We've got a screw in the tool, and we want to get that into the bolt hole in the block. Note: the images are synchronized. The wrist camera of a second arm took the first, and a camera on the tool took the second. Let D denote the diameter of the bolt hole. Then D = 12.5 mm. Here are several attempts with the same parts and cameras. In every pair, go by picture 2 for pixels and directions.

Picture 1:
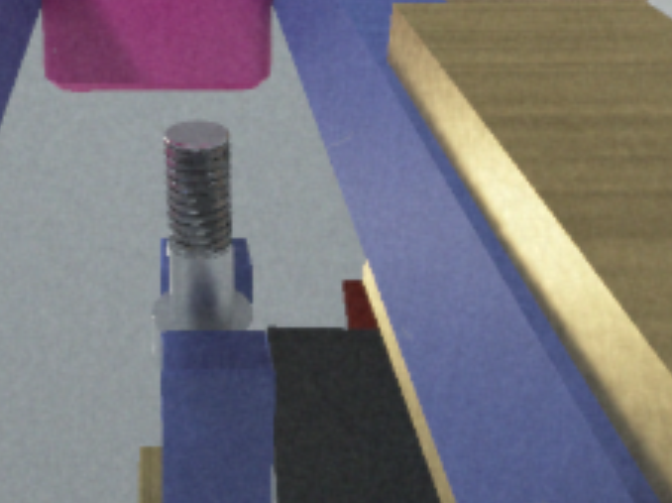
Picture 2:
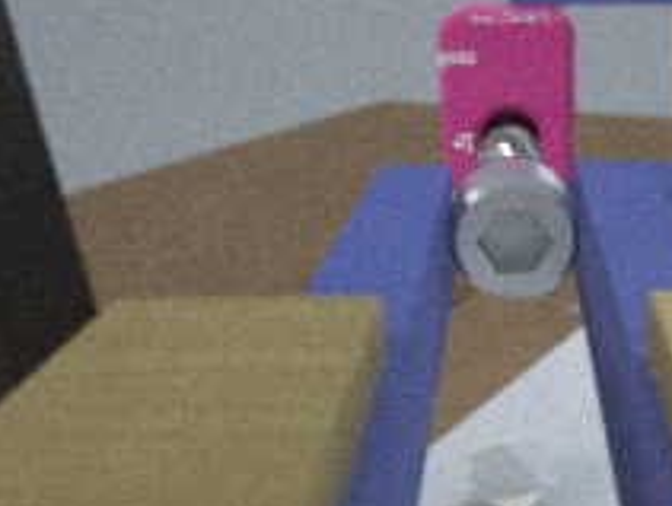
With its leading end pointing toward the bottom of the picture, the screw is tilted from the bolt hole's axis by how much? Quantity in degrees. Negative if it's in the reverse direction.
-1.7

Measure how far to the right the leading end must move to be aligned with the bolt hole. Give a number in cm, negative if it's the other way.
0.0
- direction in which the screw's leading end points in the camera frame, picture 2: [-0.01, -0.39, 0.92]

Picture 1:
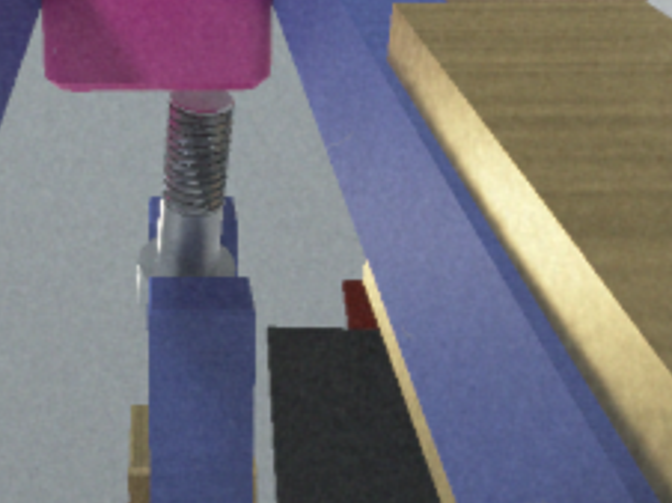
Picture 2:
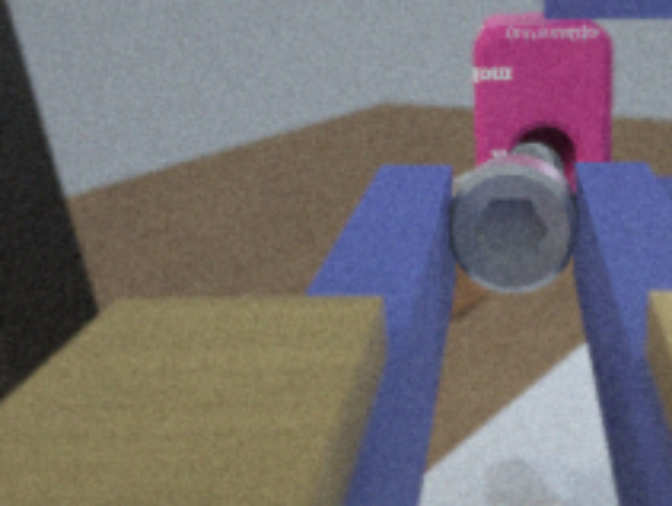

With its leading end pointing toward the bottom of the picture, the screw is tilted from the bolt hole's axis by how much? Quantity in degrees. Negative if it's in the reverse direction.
+4.0

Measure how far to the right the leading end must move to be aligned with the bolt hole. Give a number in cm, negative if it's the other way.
+0.3
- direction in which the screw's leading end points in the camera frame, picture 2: [0.10, -0.30, 0.95]

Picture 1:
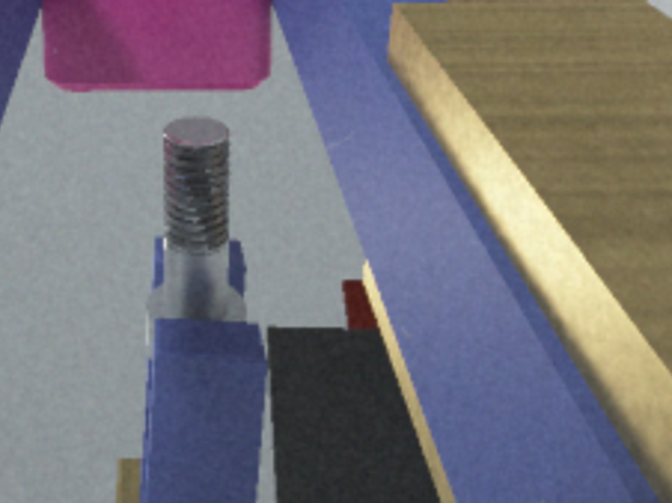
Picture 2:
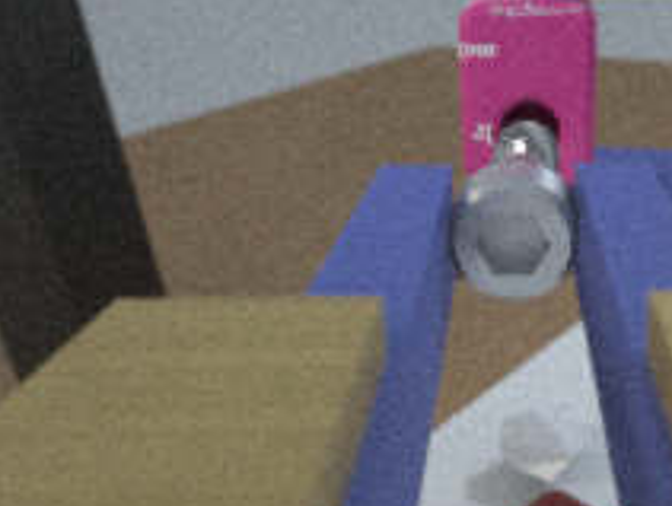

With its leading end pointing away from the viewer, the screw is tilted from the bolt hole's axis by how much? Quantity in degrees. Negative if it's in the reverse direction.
0.0

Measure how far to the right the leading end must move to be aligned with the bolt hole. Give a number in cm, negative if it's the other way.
0.0
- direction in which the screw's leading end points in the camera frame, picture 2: [0.07, -0.42, 0.90]

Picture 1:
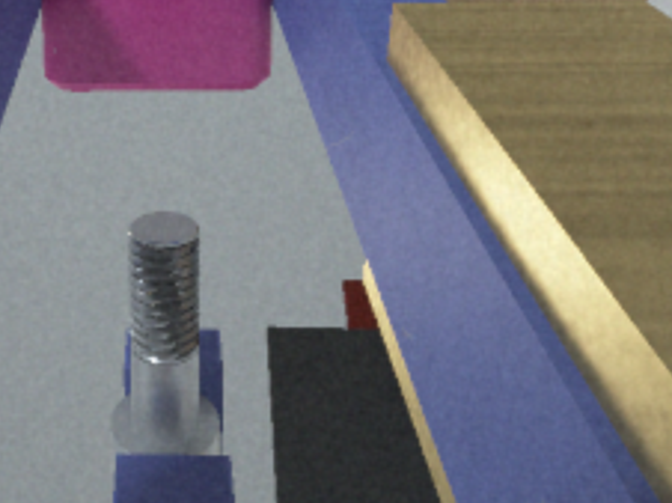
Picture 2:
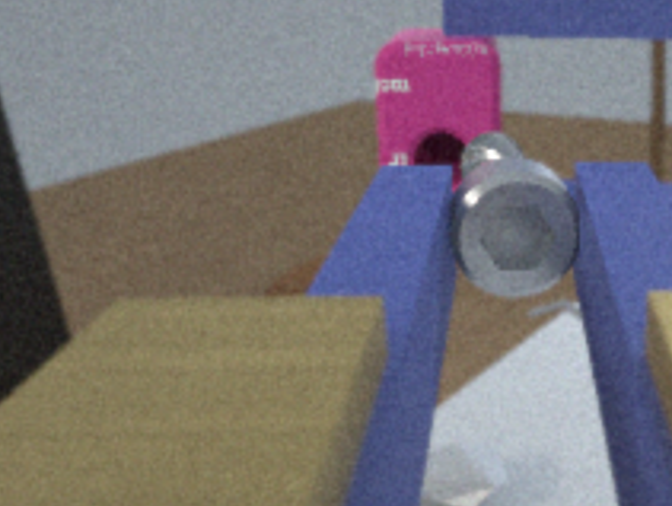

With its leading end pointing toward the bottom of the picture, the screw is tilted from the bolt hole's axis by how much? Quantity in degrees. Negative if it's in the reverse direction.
+0.2

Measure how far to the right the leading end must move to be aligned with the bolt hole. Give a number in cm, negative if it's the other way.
-1.1
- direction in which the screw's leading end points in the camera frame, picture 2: [-0.09, -0.36, 0.93]

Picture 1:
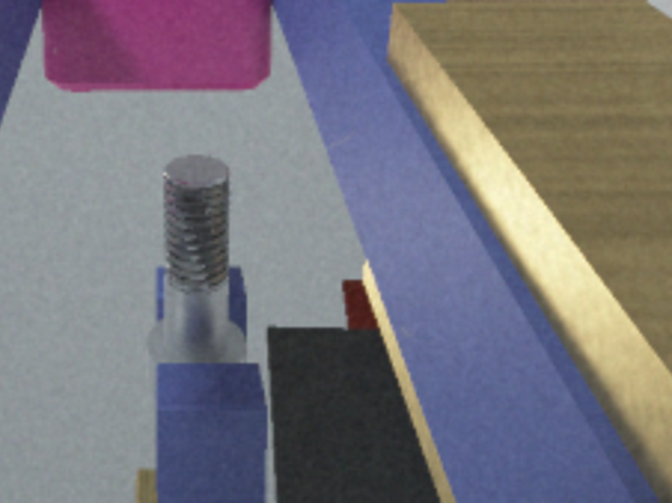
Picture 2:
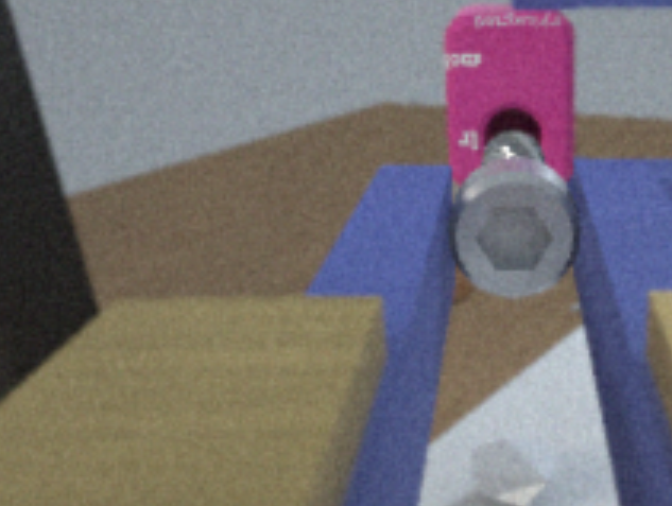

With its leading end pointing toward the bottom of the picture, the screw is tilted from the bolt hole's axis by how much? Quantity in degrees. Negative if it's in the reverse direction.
0.0

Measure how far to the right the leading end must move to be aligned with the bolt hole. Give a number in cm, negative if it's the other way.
0.0
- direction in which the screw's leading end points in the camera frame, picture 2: [0.01, -0.37, 0.93]
